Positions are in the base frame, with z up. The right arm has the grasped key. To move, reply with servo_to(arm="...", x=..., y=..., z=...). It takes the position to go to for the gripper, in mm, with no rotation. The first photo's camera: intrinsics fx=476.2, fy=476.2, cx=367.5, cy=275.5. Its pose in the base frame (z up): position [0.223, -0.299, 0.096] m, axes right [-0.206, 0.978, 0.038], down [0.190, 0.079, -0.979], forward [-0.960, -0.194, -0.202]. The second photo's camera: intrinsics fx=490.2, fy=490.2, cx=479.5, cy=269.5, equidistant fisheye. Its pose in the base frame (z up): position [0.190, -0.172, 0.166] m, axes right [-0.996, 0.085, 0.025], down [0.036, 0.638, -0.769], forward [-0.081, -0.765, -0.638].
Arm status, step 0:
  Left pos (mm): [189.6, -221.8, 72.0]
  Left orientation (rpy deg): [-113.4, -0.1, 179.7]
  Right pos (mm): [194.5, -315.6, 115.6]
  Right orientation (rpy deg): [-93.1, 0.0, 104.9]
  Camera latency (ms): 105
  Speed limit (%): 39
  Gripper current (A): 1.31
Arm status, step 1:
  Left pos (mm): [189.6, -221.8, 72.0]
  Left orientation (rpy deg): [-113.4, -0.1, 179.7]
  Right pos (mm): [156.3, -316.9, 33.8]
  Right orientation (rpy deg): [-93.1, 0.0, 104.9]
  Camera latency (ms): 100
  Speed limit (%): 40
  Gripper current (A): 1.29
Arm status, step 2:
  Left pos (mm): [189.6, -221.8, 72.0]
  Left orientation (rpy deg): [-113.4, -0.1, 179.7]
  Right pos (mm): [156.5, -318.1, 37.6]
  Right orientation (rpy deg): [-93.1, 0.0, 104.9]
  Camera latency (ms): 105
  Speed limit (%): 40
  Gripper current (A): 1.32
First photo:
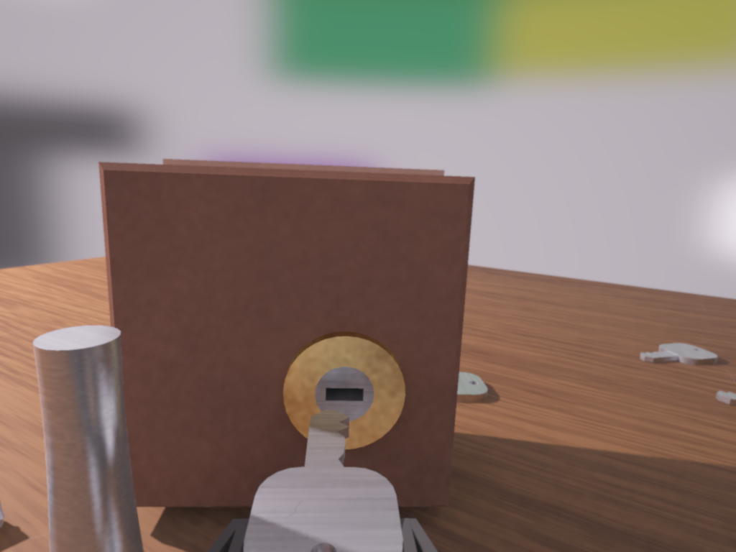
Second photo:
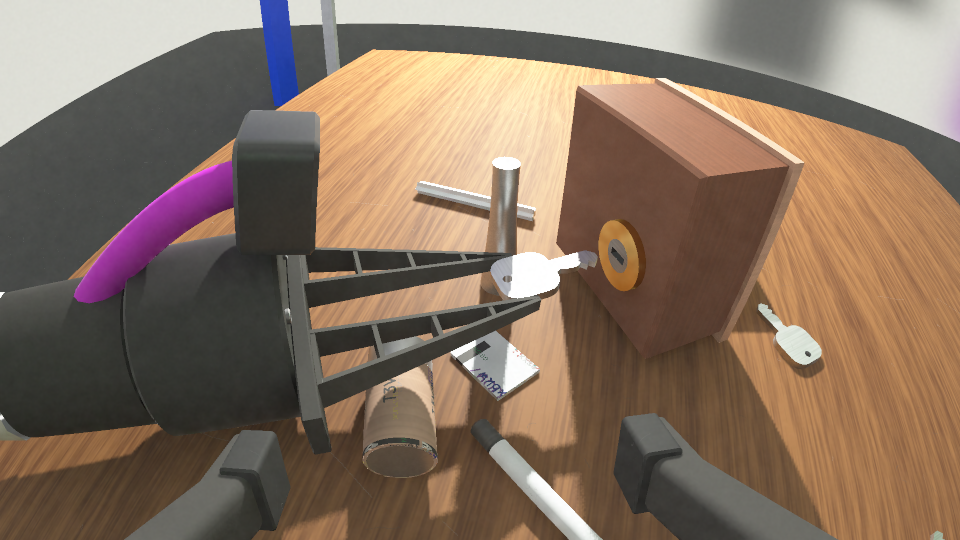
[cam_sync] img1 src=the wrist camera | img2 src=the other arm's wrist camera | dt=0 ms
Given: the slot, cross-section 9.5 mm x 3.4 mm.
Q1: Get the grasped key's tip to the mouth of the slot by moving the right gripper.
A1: servo_to(arm="right", x=147.2, y=-317.1, z=38.6)
